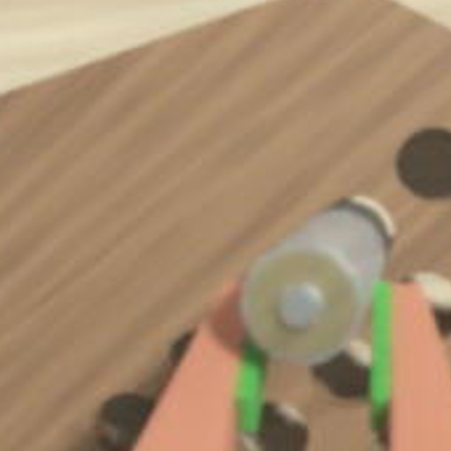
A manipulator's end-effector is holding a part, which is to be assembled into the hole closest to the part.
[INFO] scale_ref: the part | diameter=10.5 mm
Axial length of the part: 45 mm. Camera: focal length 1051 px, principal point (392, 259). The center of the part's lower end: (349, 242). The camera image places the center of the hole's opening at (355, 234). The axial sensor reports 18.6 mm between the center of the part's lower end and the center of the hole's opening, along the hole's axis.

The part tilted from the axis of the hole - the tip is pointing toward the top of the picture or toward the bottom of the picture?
Down
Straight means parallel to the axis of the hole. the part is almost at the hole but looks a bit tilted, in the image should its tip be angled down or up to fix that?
its tip should be angled up.
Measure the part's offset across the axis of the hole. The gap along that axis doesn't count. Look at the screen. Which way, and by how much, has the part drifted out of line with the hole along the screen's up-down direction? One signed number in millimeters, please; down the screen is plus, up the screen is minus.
-3.0 mm
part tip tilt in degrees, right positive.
3.0
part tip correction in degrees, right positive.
-3.0
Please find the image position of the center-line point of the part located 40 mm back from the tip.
(308, 296)
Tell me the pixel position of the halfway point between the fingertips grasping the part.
(324, 297)
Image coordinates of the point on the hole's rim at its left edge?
(316, 234)
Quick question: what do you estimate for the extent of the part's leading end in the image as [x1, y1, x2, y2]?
[309, 202, 388, 281]
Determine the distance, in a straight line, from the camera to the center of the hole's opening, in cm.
15.2 cm
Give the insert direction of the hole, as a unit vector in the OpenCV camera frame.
[0.00, -0.23, 0.97]
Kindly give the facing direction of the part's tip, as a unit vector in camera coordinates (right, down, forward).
[0.05, -0.14, 0.99]
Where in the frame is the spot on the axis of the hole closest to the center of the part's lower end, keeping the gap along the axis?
(350, 265)
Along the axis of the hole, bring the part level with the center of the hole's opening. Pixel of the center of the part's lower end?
(353, 214)
